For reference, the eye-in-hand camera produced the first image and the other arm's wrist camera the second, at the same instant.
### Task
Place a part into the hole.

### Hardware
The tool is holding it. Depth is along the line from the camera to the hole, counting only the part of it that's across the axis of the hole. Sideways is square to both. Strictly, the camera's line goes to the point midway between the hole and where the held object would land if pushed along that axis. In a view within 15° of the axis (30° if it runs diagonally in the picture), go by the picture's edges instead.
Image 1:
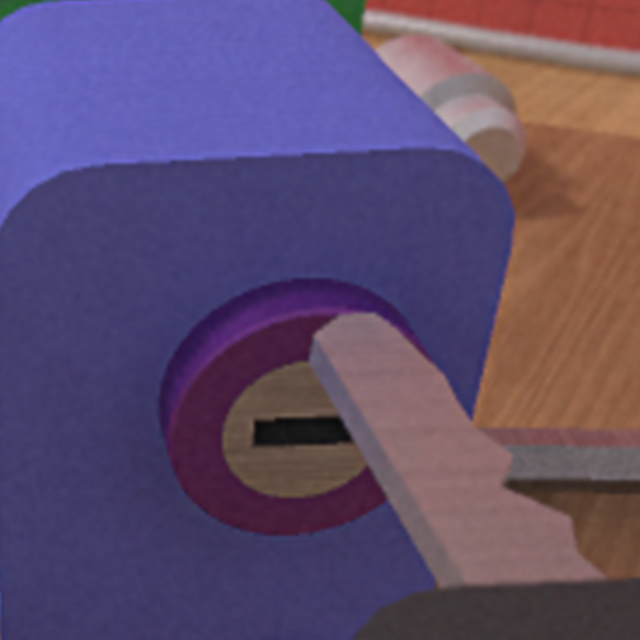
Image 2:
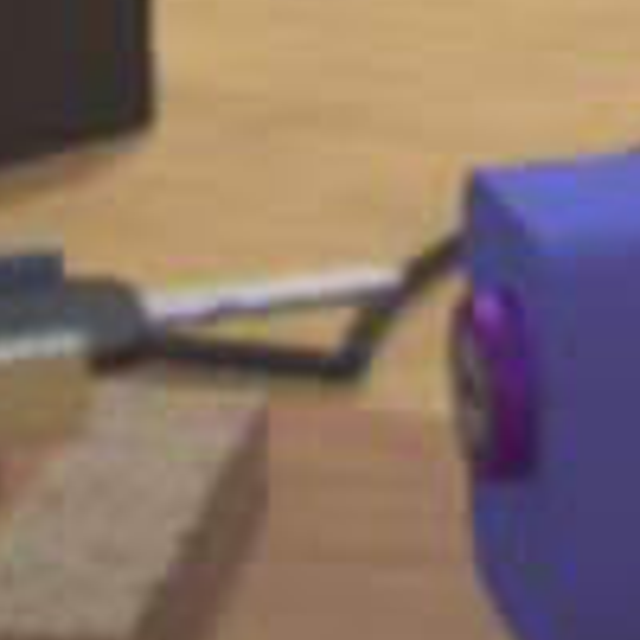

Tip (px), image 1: (355, 327)
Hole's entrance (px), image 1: (304, 431)
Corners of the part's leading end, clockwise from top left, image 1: (341, 314), (374, 313), (369, 340), (336, 341)
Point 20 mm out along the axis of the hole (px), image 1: (369, 573)
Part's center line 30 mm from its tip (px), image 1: (523, 576)
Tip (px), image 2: (400, 283)
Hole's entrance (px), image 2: (470, 388)
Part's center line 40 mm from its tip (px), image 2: (81, 324)
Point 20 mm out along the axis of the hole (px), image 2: (316, 408)
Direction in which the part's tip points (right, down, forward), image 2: [0.94, -0.05, 0.33]
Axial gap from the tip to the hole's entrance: 8.9 mm
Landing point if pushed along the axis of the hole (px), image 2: (467, 275)
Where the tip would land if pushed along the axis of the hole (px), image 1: (325, 276)

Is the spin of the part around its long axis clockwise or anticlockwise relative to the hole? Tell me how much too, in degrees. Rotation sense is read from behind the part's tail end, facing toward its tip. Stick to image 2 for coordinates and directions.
Clockwise, 2°

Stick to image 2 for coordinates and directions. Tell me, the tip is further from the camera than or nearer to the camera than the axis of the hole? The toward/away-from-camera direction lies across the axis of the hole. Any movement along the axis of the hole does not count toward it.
Nearer

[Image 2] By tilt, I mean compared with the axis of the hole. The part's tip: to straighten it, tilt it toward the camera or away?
Toward, by 2°.

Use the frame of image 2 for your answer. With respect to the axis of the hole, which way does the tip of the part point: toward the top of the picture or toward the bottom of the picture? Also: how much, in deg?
Up, 1°
